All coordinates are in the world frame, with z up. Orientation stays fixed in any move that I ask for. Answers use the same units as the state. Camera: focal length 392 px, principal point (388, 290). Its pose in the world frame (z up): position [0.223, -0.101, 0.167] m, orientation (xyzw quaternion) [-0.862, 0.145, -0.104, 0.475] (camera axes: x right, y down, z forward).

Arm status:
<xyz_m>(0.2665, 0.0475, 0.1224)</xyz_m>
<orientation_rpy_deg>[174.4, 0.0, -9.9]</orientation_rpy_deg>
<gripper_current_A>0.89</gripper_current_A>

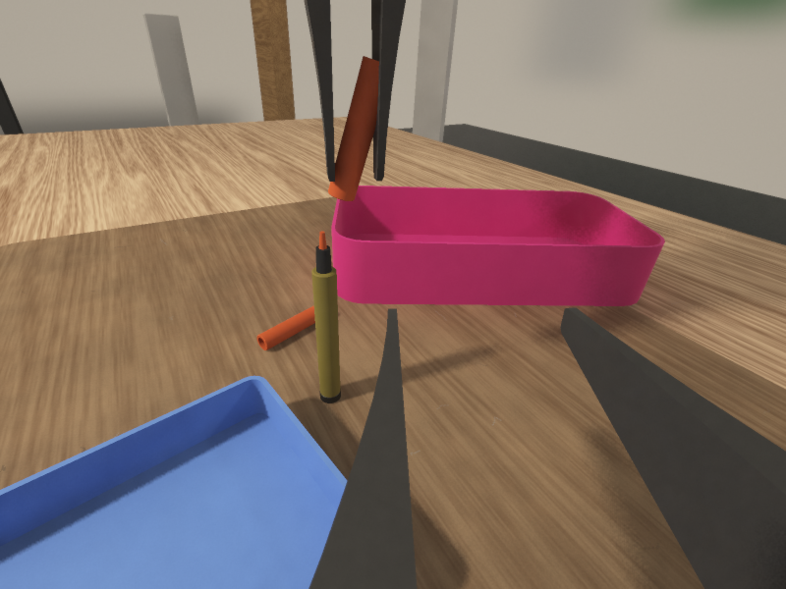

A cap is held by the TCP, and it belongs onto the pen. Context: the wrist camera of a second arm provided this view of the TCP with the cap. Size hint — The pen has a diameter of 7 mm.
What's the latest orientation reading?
[174.4, 0.0, -9.9]
